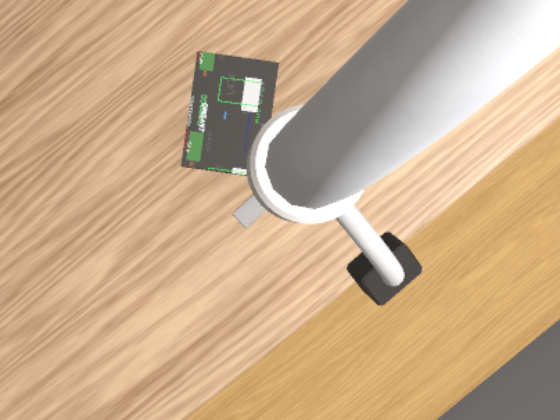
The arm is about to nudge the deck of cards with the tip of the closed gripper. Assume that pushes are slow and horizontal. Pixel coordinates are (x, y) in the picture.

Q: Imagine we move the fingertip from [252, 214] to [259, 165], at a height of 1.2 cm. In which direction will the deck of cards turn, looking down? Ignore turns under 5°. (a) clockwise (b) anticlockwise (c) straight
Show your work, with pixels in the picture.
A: In the picture, it goes mostly up.
The center of mass is at [229, 115].
The push's line passes right of the center of mass.
Pushing up, right of the center of mass, turns it counterclockwise.
Answer: b
